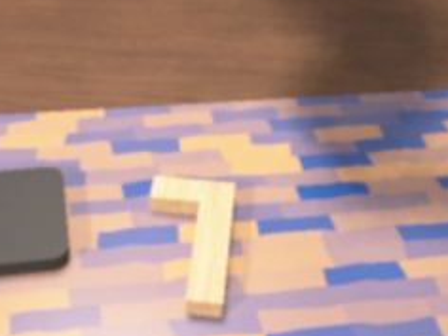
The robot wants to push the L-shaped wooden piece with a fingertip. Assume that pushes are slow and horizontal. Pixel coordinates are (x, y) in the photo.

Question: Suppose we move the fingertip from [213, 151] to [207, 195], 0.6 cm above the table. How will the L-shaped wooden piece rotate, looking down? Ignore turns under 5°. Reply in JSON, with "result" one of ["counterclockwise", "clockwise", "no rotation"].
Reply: {"result": "no rotation"}
